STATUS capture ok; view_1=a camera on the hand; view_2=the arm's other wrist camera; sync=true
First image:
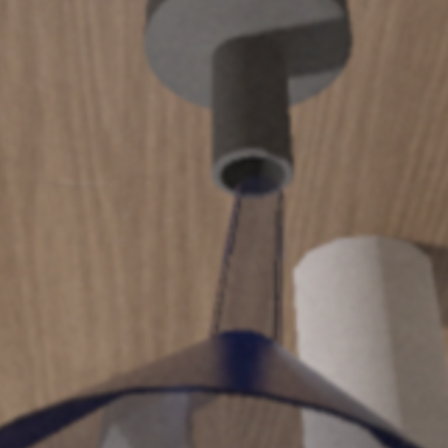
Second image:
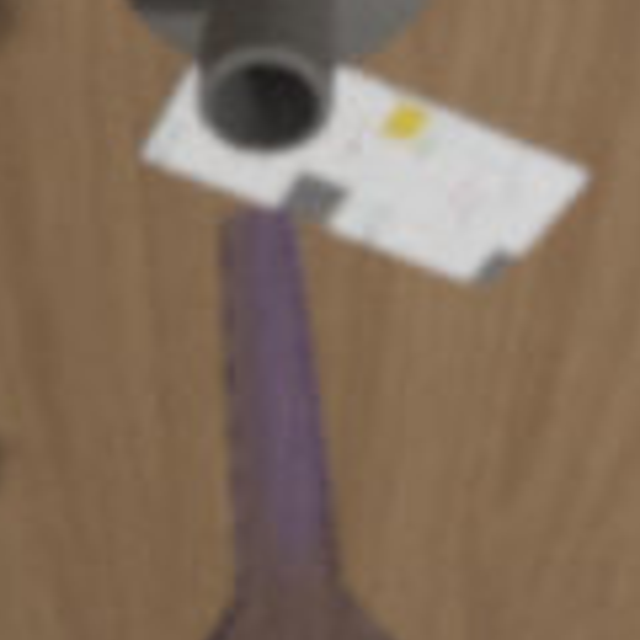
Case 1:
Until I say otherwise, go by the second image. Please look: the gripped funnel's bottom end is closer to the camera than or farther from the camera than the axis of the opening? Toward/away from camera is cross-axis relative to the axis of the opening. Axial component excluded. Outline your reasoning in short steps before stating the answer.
The second image: tip at (257, 224), opening at (264, 106)
The first image: tip at (259, 197), opening at (252, 175)
Let g be the gap along the axis, d the offset away from the second image's camera, and s the offset to the right in the second image
s ≈ 0.1 mm
In the second image it looks 11.8 mm out along the axis: 0.63 g + 0.77 d = 11.8
In the first image it looks 3.4 mm out along the axis: 0.81 g - 0.58 d - 0.08 s = 3.4
Solving: g = 9.6 mm, d = 7.5 mm
So: farther
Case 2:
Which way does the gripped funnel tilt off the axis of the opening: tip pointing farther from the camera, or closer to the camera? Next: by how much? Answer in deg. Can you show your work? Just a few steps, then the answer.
If it were straight, the gripped funnel would be seen about 44° from end-on
It's seen about 65° from end-on
Its tail end leans 65 - 44 = 21° farther from the camera, so its tip points closer to the camera
So: closer, 21 deg
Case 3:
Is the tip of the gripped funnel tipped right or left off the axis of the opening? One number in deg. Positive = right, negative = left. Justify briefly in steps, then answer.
Tip at (257, 224)
30 mm back along its center line: (283, 519)
If it were straight, that would be at (244, 470)
The difference has a component of 43.2 px right
At about 11.29 px/mm, that's 43.2 / 11.29 = 3.8 mm
Its tail end leans asin(3.8 / 30) = 7° that way, so its tip points left
So: -7
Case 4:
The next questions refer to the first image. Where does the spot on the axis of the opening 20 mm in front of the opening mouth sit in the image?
(256, 279)
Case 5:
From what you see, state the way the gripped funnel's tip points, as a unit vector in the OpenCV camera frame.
[0.10, -0.41, 0.91]
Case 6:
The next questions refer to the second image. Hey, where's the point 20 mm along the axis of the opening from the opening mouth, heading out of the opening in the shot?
(255, 246)
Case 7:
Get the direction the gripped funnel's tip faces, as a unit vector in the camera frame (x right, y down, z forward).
[-0.10, -0.91, 0.40]
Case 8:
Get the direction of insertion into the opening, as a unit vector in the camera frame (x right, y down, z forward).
[0.00, -0.71, 0.70]
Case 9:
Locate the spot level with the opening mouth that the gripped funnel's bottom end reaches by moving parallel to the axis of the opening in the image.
(261, 160)
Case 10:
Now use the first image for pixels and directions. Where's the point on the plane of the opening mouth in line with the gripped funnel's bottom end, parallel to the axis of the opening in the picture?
(257, 149)
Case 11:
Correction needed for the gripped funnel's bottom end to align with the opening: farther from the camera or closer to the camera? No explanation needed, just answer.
farther
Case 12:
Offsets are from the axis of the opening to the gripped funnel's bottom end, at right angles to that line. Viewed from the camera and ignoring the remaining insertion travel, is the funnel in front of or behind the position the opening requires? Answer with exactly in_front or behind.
in_front
